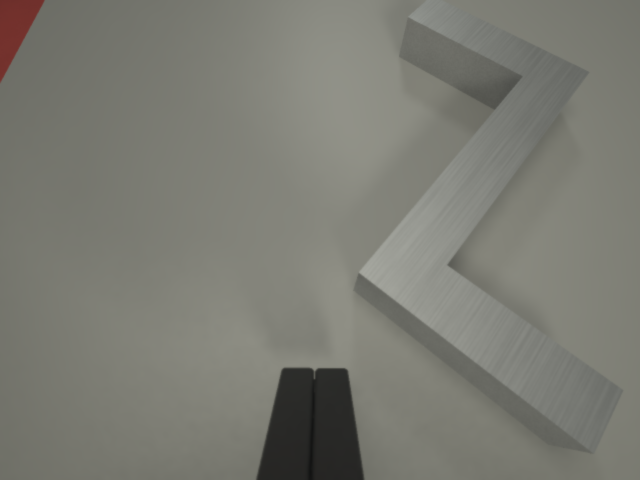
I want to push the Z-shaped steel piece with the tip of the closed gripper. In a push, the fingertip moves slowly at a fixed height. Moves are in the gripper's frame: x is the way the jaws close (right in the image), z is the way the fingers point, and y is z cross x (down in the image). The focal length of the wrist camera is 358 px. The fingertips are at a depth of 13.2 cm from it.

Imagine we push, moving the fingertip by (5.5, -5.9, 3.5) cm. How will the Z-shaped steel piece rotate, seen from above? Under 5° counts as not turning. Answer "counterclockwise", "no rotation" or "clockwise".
no rotation

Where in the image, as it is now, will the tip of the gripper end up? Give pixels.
(440, 217)

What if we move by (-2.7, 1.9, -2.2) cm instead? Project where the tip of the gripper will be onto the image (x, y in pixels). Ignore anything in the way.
(228, 474)

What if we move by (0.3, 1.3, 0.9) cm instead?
(321, 400)
